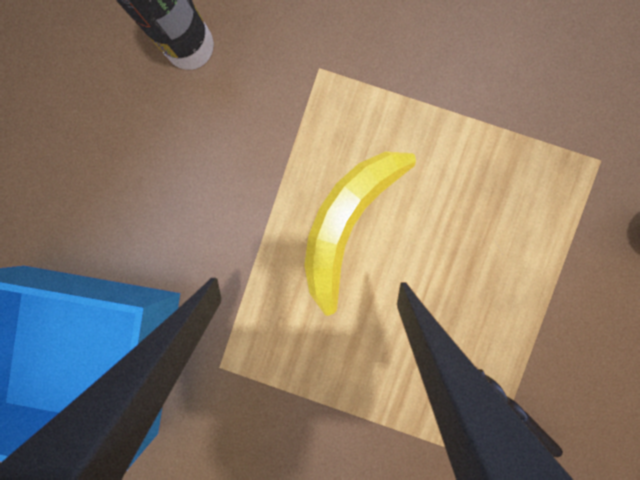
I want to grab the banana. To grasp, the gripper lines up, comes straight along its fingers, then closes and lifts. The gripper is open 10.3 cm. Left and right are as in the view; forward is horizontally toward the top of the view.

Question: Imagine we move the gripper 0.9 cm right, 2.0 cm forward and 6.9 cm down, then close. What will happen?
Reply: It's held firmly, and lifts cleanly.

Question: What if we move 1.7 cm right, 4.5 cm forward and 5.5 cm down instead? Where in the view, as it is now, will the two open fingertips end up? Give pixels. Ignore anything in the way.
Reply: (269, 217) and (401, 219)

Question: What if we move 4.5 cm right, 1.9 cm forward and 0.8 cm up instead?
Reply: (295, 258) and (487, 262)
